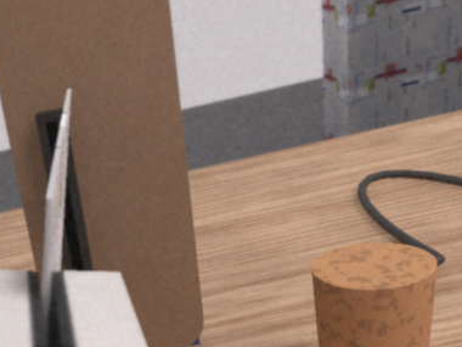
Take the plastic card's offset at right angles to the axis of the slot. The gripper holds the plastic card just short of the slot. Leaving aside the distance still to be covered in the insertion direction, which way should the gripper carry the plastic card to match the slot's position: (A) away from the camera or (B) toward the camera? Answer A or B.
A
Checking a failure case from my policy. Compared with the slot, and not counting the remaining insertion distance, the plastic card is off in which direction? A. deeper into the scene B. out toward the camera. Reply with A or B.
B
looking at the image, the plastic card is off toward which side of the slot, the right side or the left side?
the left side
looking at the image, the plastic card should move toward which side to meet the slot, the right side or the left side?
the right side
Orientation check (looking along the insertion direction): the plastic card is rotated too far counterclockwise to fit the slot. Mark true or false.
False
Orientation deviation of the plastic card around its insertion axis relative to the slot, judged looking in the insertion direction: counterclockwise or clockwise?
clockwise
